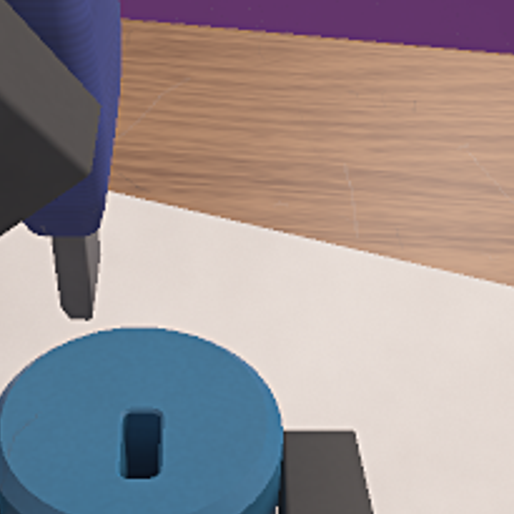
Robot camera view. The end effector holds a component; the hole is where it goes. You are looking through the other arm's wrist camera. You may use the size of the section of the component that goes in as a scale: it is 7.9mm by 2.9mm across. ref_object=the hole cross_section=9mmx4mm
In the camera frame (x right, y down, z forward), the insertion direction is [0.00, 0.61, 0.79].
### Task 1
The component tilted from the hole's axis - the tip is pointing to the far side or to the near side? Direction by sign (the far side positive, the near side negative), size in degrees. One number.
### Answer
0
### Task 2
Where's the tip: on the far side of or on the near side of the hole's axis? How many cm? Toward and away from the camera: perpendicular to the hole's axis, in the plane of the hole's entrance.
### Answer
far side, 0.15 cm
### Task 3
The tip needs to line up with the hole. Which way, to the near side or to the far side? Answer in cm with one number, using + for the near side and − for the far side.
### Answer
0.15
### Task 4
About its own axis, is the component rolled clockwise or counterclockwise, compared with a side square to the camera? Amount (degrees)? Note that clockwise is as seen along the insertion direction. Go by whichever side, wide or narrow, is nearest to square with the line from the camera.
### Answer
clockwise, 10°
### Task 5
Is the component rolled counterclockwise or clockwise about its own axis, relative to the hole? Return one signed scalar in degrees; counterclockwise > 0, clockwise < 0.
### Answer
-1
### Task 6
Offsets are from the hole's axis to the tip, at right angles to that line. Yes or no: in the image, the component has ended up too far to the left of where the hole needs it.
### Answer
Yes
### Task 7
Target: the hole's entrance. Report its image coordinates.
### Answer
(140, 442)
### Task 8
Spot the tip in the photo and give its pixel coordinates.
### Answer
(83, 298)
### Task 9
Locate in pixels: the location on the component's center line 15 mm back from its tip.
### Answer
(66, 151)
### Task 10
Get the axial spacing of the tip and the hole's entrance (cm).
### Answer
1.82 cm
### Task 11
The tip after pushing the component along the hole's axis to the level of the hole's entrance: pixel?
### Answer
(99, 435)
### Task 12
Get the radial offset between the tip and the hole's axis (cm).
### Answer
0.43 cm
